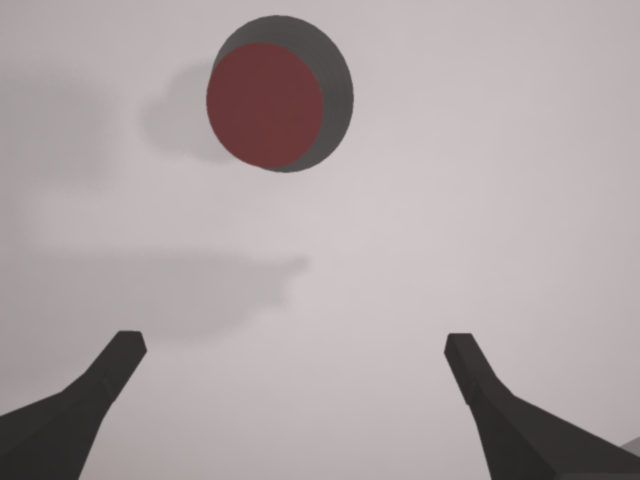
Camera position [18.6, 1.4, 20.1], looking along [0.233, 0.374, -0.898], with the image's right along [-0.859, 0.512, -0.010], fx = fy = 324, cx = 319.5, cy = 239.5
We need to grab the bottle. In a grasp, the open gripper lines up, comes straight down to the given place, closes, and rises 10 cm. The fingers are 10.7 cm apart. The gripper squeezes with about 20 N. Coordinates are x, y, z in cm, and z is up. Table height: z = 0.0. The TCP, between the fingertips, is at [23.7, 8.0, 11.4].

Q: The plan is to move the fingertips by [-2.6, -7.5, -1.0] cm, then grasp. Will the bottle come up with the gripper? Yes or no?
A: Yes
